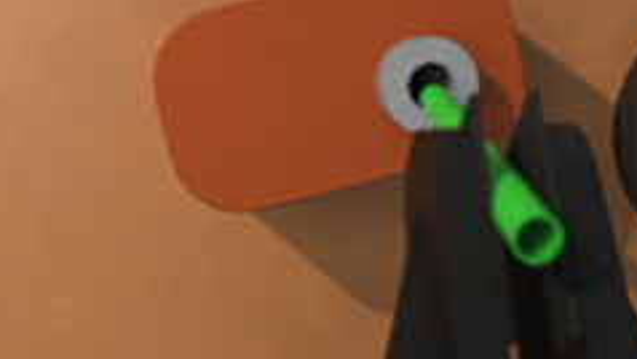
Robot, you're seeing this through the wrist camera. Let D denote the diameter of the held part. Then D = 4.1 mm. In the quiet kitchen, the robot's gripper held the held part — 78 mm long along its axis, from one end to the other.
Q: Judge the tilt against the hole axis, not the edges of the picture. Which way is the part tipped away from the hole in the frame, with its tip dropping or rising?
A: rising
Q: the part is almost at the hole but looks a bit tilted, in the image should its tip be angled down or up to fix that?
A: its tip should be angled down.
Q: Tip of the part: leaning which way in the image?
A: Right
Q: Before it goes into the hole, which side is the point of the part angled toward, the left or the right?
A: It's angled toward the right.
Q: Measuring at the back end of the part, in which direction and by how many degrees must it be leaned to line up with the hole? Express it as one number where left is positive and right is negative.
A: -5°
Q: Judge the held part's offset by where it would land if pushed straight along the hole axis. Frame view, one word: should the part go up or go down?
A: up
